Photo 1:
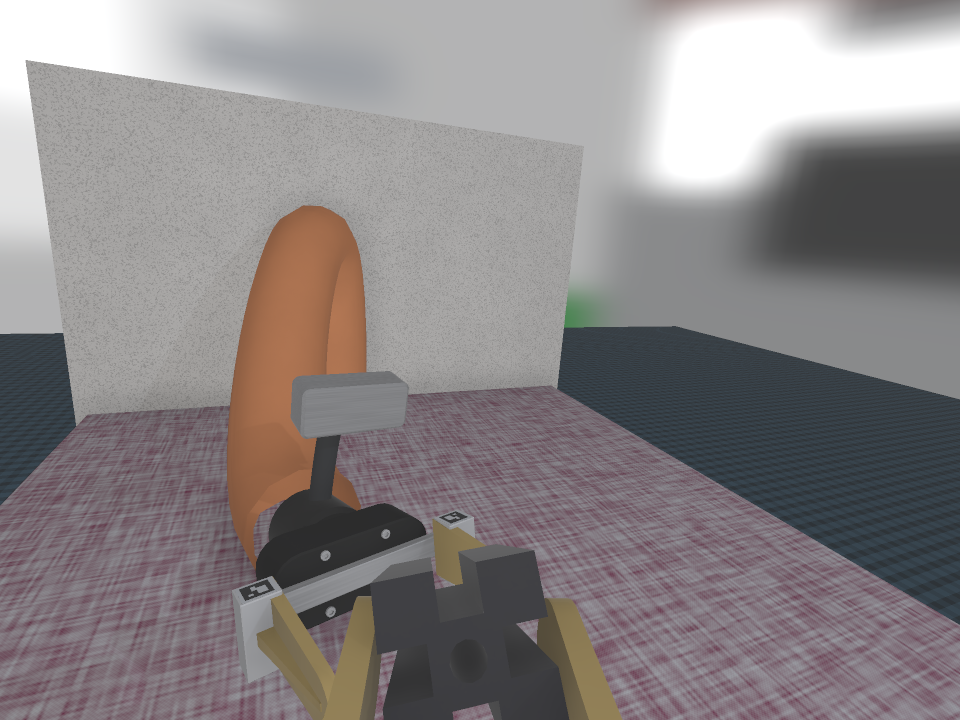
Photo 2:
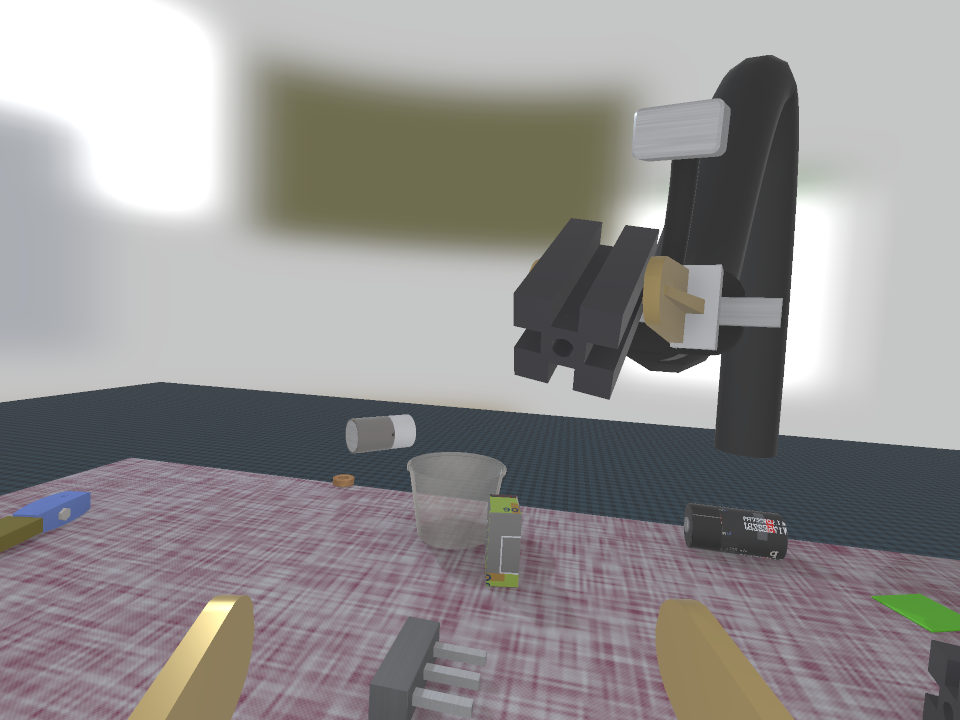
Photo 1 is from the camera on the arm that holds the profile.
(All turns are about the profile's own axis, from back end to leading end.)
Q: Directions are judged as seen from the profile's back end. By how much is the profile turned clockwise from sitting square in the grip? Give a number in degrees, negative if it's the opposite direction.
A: -11
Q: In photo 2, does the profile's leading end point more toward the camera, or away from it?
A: toward
